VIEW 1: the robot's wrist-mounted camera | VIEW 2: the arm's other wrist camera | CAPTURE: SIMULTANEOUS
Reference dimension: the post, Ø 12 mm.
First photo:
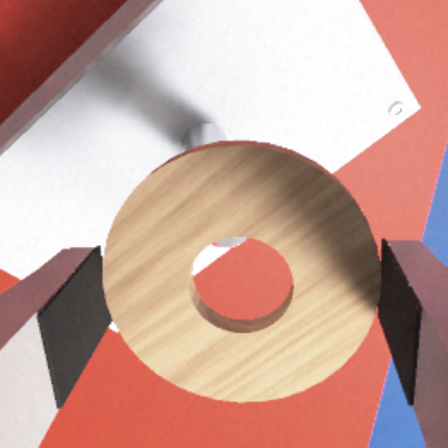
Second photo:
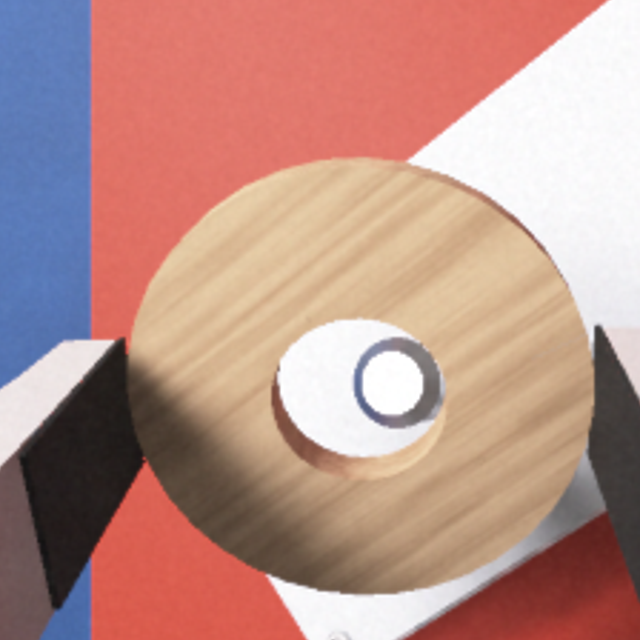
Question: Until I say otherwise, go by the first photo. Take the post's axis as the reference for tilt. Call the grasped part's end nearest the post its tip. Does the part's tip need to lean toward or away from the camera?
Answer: It needs to lean toward the camera.
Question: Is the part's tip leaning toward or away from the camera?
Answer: It's leaning away from the camera.
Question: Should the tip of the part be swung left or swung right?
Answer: It should be swung left.
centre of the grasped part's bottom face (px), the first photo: [242, 274]
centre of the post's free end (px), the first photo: [230, 232]
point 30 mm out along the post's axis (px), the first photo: [263, 343]
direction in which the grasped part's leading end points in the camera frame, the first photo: [0.03, -0.40, 0.92]
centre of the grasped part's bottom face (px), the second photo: [362, 382]
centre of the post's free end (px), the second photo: [391, 383]
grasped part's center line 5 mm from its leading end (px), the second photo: [359, 399]
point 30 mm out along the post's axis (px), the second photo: [306, 392]
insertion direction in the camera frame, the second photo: [0.28, -0.03, 0.96]
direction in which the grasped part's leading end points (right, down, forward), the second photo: [0.03, -0.40, 0.92]
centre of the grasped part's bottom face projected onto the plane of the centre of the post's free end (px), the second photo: [391, 379]
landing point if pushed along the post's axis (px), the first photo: [230, 234]
